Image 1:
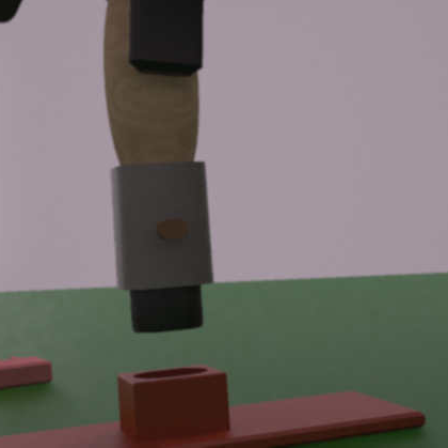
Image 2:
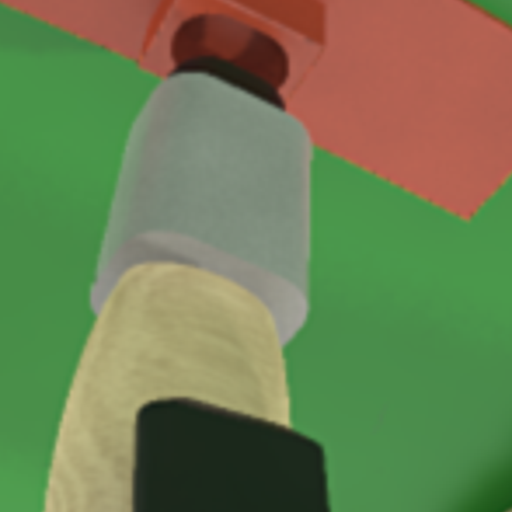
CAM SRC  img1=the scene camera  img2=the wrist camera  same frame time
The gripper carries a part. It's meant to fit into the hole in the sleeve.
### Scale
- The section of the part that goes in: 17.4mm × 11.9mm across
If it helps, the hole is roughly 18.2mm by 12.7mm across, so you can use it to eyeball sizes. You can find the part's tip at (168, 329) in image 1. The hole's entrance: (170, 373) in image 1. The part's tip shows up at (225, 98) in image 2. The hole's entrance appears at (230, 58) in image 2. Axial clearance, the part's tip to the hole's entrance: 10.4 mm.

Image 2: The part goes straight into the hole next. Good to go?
Yes. It's lined up and straight, so push it straight in.
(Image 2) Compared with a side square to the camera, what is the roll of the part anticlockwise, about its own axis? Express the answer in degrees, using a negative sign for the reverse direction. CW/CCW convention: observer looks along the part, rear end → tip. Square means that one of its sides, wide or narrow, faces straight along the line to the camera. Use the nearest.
-22
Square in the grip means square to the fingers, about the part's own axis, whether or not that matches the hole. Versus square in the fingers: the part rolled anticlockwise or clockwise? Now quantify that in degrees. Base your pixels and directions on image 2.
Clockwise, 1°
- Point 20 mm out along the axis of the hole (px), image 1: (165, 288)
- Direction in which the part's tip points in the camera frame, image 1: [0.07, 0.99, -0.09]
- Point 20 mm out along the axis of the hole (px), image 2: (220, 140)
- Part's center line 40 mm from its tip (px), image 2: (197, 311)
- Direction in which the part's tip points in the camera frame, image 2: [0.11, -0.72, 0.68]
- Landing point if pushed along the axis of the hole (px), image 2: (230, 58)
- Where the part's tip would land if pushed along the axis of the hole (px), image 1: (170, 373)
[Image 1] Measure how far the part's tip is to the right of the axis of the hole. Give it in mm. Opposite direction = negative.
0.0
